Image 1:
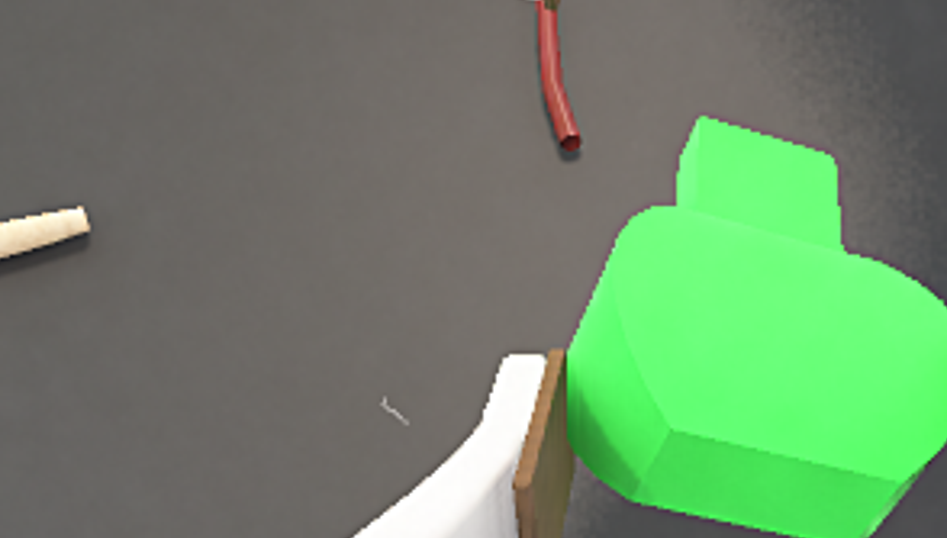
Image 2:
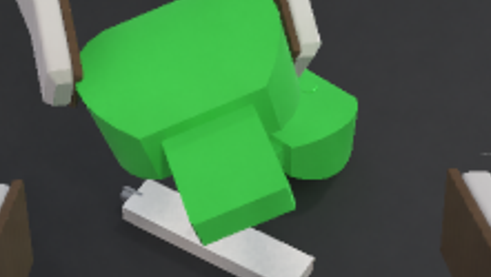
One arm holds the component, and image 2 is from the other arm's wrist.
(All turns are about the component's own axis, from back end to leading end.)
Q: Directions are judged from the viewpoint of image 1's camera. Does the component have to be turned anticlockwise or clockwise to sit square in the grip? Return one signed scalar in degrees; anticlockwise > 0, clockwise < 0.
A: 22
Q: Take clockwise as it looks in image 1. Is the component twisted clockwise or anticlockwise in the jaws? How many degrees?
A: 22 deg clockwise
